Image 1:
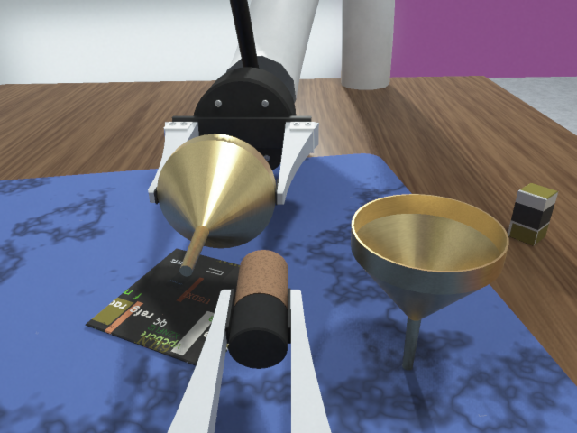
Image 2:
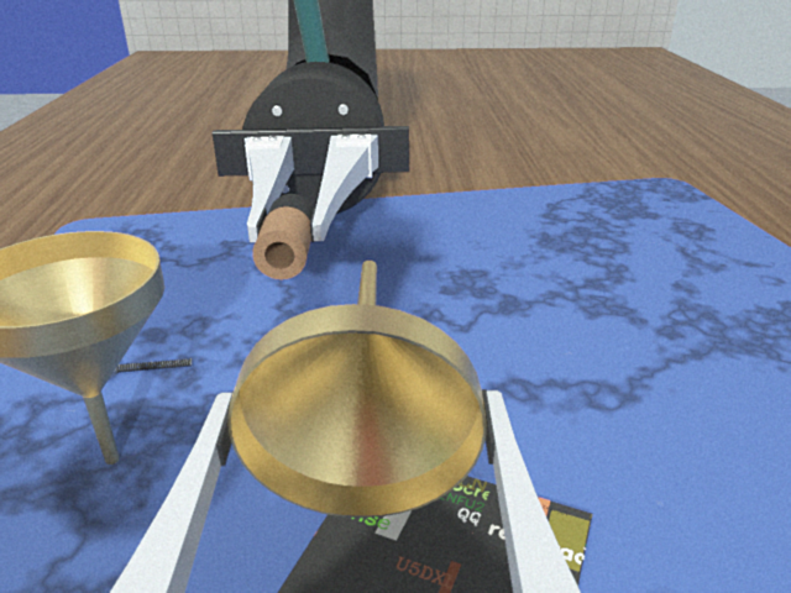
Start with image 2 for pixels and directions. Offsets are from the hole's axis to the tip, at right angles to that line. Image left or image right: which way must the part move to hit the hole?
Image left
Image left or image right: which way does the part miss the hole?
Image right
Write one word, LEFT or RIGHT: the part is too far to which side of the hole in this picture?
RIGHT
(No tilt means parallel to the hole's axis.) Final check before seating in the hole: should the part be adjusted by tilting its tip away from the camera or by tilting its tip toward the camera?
It should be adjusted by tilting its tip 6° away from the camera.
